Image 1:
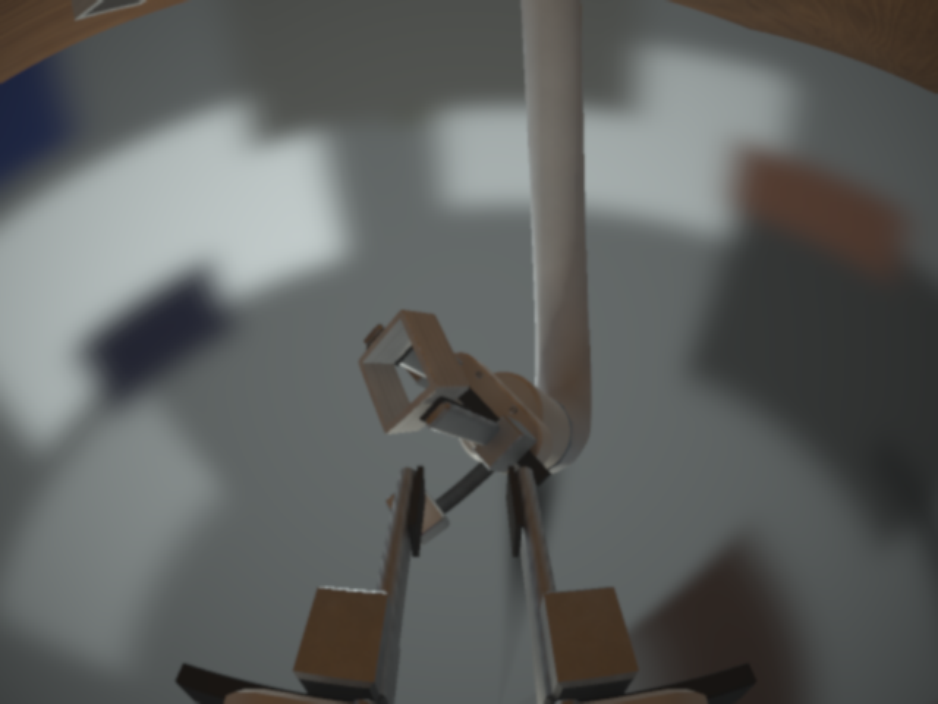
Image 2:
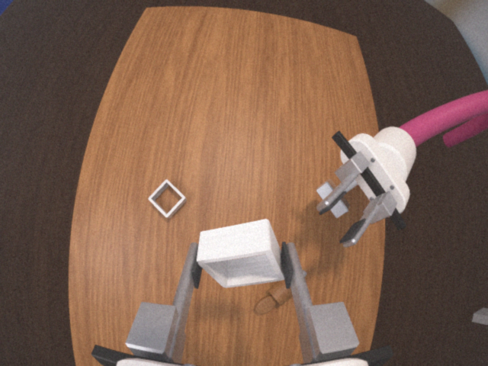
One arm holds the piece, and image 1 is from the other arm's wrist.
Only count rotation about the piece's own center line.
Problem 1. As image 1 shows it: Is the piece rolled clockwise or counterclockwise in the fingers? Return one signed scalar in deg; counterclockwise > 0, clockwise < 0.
-18
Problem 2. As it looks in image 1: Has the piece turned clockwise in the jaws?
Yes
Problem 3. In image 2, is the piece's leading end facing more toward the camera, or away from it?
Away
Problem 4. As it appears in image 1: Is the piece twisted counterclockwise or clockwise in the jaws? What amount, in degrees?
Clockwise, 18°
